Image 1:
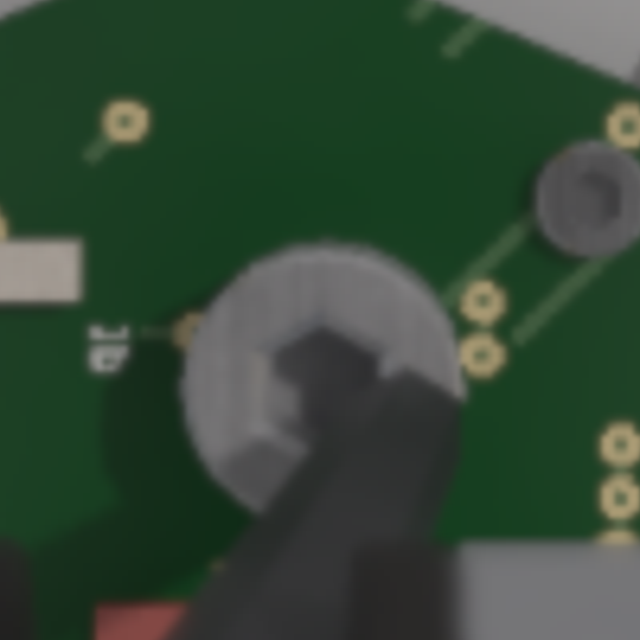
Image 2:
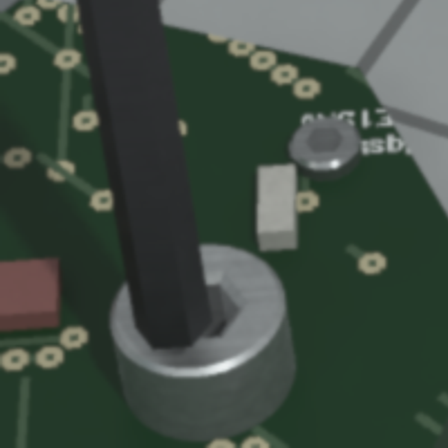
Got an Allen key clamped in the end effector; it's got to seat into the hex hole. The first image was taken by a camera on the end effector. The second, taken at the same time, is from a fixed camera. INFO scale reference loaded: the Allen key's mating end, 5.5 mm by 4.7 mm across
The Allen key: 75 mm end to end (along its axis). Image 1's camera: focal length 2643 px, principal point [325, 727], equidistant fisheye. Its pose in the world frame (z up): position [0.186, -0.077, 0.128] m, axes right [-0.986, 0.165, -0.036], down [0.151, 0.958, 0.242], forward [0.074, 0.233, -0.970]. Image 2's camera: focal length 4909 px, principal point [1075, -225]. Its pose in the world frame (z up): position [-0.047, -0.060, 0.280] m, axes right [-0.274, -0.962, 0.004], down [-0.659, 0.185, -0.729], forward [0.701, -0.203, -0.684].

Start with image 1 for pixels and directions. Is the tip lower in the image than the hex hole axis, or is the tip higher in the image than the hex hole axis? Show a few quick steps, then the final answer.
Tip at [406, 427], hex hole at [322, 391]
Gap along the axis ≈ 2.1 mm
Pushed straight in, it lands at [406, 420]
Its miss has a component of 29.0 px down in the image
Scale that way ≈ 22.4 px/mm
Offset = 29.0 / 22.4 = 1.3 mm
Answer: Lower
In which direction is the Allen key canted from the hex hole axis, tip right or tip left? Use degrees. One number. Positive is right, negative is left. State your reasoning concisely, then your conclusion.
Tip at [406, 427]
30 mm back along its center line: [338, 549]
If it were straight, that would be at [400, 548]
The difference has a component of 62.6 px left
At about 30.95 px/mm, that's 62.6 / 30.95 = 2.0 mm
Its tail end leans asin(2.0 / 30) = 4° that way, so its tip points right
Answer: 4
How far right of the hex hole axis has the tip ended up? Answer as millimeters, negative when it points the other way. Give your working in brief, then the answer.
Tip at [406, 427], hex hole at [322, 391]
Gap along the axis ≈ 2.1 mm
Pushed straight in, it lands at [406, 420]
Its miss has a component of 84.2 px right
Scale that way ≈ 22.62 px/mm
Offset = 84.2 / 22.62 = 3.7 mm
Answer: 3.7
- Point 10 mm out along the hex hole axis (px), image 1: [313, 420]
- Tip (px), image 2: [174, 327]
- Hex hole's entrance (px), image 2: [197, 306]
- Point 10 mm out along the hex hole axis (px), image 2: [180, 213]
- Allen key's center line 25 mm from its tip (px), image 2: [129, 68]
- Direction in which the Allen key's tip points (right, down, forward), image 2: [0.01, 0.77, 0.63]
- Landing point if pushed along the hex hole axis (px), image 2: [177, 347]
